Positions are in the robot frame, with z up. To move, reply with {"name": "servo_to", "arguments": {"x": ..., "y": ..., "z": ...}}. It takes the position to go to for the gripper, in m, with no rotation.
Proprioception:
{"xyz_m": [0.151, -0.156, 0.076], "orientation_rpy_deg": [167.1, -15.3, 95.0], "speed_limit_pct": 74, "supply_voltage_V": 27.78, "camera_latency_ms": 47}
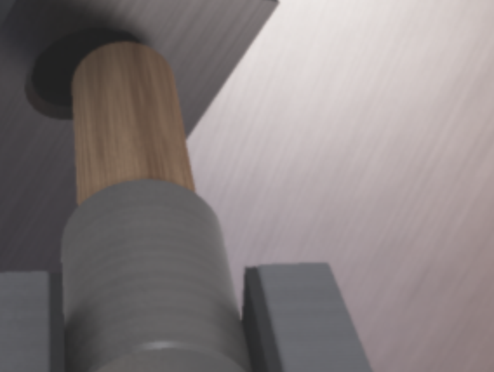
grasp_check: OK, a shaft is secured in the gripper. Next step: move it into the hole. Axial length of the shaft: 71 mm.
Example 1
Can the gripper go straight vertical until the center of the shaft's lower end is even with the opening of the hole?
{"name": "servo_to", "arguments": {"x": 0.151, "y": -0.156, "z": 0.073}}

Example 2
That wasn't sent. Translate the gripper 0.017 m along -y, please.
{"name": "servo_to", "arguments": {"x": 0.151, "y": -0.173, "z": 0.076}}
